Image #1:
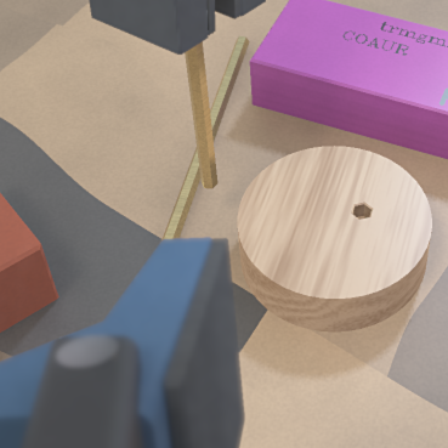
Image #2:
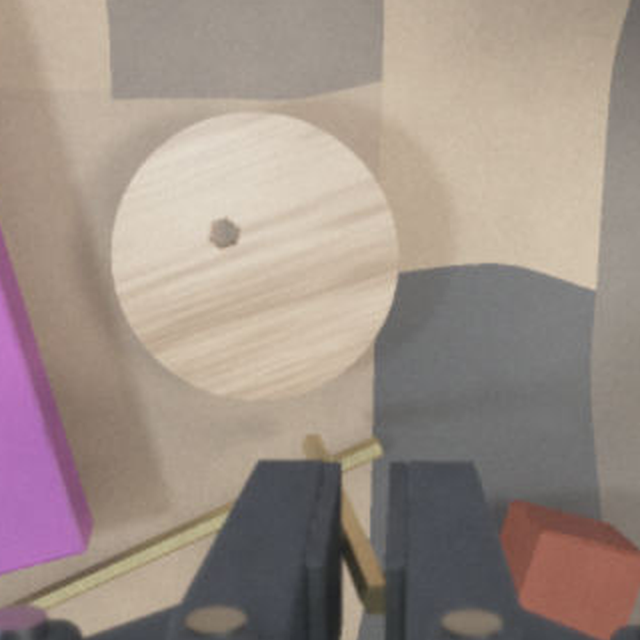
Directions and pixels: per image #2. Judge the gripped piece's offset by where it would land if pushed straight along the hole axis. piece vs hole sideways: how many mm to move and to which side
12.7 mm, left
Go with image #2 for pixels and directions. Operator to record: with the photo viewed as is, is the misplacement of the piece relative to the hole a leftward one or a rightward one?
Rightward
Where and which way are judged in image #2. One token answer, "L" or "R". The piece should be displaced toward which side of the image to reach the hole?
L
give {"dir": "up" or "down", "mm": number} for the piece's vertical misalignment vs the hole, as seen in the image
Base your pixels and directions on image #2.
{"dir": "down", "mm": 33.1}
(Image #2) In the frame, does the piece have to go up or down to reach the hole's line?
It has to go up in the frame.
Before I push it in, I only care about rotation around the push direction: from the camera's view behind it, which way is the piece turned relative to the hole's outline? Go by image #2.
Clockwise
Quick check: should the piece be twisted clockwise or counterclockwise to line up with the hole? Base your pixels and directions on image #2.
counterclockwise
